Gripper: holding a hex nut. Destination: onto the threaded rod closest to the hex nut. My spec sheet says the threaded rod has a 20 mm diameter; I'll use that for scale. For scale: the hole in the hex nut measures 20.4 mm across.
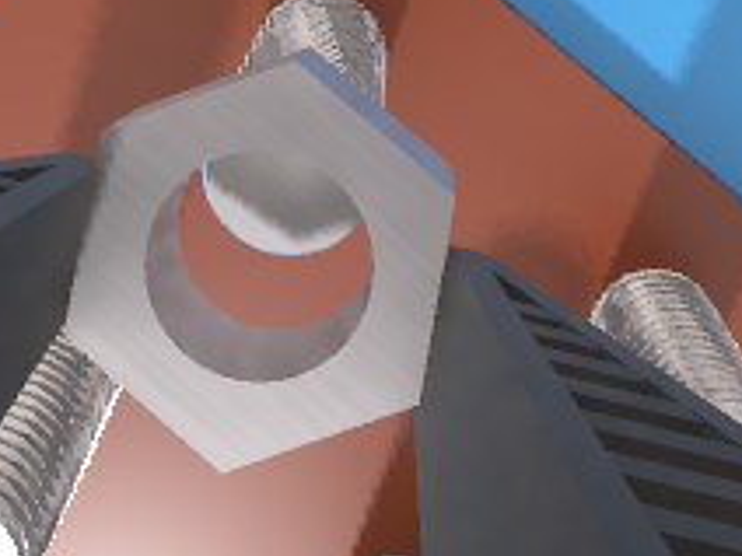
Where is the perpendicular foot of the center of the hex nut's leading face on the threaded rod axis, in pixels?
[281, 202]
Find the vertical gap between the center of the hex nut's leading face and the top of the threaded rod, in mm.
10.9 mm
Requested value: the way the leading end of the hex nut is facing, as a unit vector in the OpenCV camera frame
[0.05, 0.03, 1.00]
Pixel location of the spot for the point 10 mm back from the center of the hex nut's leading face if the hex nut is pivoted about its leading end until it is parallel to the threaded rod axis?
[269, 262]
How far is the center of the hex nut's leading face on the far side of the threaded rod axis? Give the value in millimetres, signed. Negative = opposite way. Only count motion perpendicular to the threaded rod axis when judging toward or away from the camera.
2.6
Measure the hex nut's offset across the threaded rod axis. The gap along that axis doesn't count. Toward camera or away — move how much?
2.6 mm toward the camera.
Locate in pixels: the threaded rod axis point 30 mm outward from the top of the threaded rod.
[262, 270]
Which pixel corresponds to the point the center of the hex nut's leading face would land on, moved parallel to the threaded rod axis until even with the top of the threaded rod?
[287, 194]
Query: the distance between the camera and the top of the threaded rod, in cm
15.6 cm
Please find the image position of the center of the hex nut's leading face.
[278, 227]
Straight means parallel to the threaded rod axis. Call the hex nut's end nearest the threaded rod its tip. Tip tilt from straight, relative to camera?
7° away from the camera.
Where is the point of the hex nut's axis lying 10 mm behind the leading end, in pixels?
[267, 249]
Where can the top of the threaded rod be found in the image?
[289, 170]
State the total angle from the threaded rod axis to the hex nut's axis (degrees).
7 degrees
